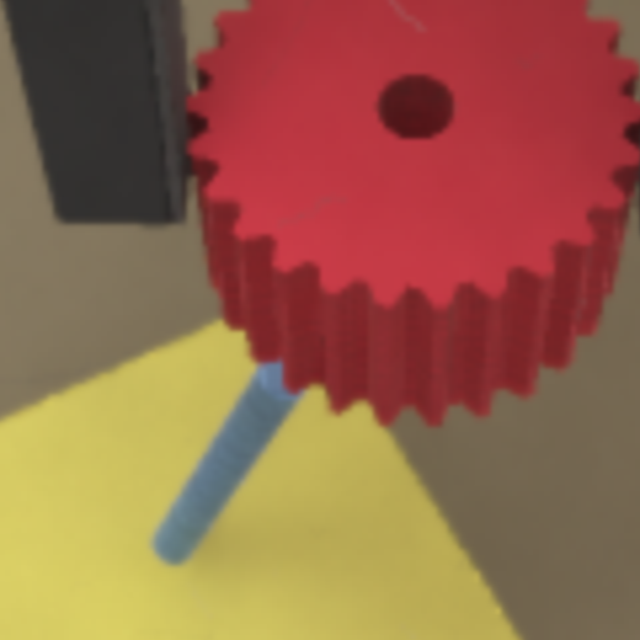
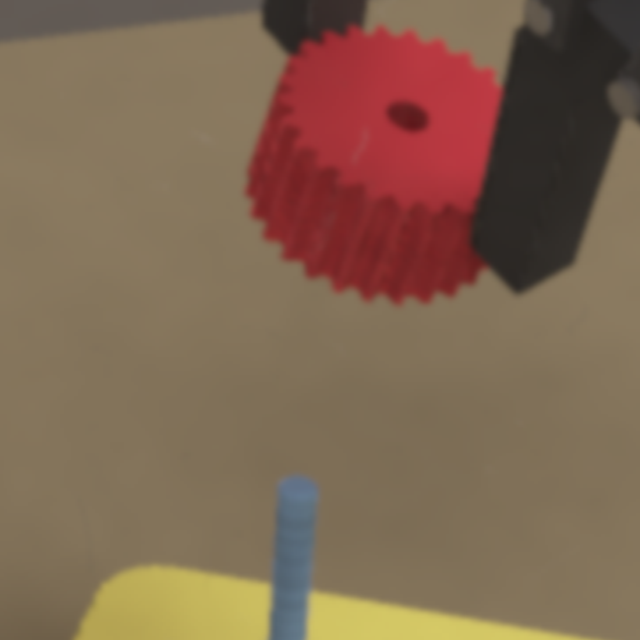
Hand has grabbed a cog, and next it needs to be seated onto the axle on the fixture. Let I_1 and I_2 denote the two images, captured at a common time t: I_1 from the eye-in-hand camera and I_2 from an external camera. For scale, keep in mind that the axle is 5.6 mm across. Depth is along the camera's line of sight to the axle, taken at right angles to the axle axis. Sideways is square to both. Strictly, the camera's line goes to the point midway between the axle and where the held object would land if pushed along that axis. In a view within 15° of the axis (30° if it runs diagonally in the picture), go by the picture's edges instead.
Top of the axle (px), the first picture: [284, 374]
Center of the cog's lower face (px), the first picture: [412, 244]
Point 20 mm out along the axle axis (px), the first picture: [346, 280]
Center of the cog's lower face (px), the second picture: [370, 210]
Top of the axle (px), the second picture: [298, 484]
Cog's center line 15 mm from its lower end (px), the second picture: [402, 130]
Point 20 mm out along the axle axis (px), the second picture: [307, 360]
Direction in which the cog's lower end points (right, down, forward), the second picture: [-0.20, 0.66, 0.73]
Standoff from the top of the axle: 41.0 mm
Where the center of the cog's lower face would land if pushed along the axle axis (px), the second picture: [349, 469]
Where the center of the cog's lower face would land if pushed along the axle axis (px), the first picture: [271, 446]

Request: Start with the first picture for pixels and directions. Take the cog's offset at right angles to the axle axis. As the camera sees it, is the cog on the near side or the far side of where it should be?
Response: the near side

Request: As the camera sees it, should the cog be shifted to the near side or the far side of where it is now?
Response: the far side

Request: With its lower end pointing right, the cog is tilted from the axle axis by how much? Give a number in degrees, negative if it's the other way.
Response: 19

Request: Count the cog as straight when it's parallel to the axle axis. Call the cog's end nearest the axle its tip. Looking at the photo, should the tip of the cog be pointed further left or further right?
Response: It should be pointed further left.

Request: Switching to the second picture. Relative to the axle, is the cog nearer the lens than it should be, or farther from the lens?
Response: Farther

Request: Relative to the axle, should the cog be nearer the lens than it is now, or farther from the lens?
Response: Nearer

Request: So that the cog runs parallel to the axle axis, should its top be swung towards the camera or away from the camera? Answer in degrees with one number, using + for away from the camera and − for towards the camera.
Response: 16

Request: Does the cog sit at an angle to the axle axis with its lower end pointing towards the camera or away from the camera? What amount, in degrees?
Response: Away, 16°
